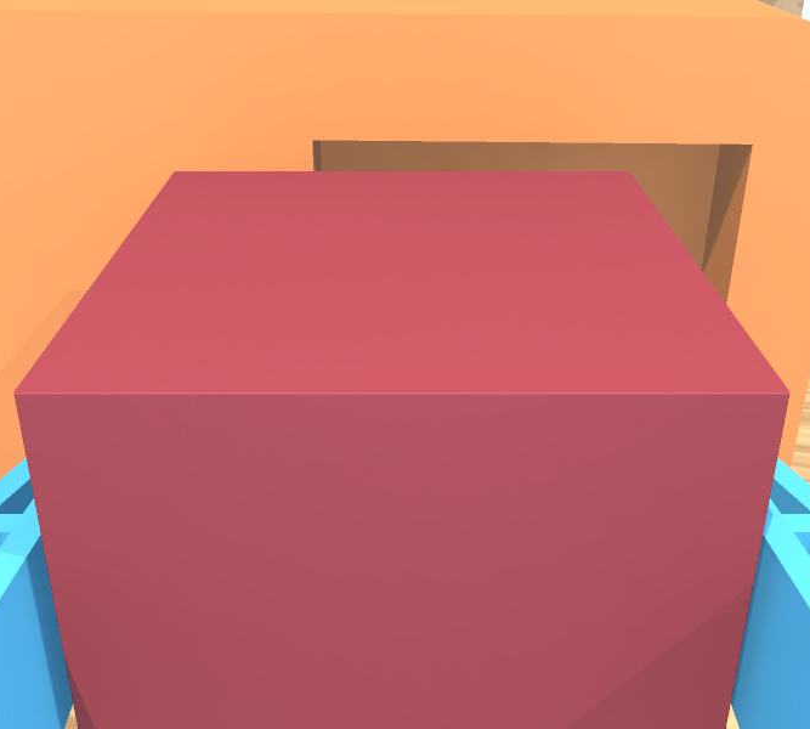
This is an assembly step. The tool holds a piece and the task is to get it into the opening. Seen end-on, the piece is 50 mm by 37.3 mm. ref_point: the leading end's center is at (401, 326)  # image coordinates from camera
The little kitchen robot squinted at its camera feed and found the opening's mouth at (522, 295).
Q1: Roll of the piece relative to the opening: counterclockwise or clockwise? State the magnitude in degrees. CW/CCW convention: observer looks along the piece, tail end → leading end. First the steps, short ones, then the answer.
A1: Across its leading end, its midline runs from (190, 326) to (613, 326)
Matched to the opening, that would run from (189, 324) to (613, 328)
So it's rolled about 1° counterclockwise
Answer: 1 degree counterclockwise
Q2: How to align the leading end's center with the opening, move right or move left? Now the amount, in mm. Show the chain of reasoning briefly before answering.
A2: Leading end at (401, 326), opening at (522, 295)
Gap along the axis ≈ 6.9 mm
Pushed straight in, it lands at (401, 303)
Its miss has a component of 120.6 px left
Scale that way ≈ 8.1 px/mm
Offset = 120.6 / 8.1 = 14.9 mm
Answer: 14.9 mm right
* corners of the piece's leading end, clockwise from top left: (174, 171), (629, 171), (600, 461), (203, 461)
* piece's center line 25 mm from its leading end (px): (401, 433)
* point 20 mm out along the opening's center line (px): (542, 367)
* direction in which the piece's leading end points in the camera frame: [0.00, -0.44, 0.90]
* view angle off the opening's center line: 23 degrees
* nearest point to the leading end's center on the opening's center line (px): (528, 318)
